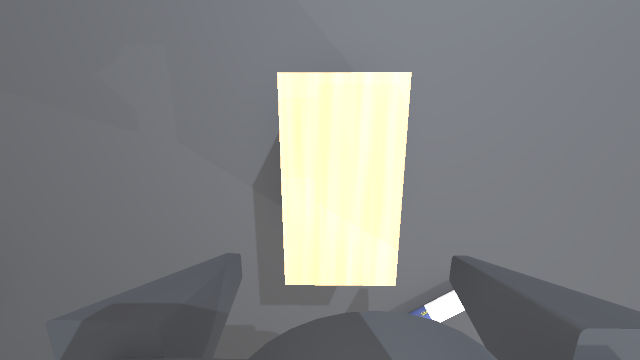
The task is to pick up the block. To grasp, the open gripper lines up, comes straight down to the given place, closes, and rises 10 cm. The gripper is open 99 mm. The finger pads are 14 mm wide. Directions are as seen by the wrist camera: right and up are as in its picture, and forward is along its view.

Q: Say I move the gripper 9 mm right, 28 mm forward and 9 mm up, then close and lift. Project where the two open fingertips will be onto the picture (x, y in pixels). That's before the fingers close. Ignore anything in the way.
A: [272, 234] and [442, 236]

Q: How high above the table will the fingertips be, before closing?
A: 59 mm

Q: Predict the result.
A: It's held firmly, and lifts cleanly.

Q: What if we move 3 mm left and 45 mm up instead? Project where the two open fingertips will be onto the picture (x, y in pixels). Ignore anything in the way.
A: [234, 172] and [443, 173]

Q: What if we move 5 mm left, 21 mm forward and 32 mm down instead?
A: [243, 310] and [422, 312]

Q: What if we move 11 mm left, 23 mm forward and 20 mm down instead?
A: [234, 288] and [409, 290]

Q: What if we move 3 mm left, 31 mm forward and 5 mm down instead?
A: [251, 257] and [418, 258]
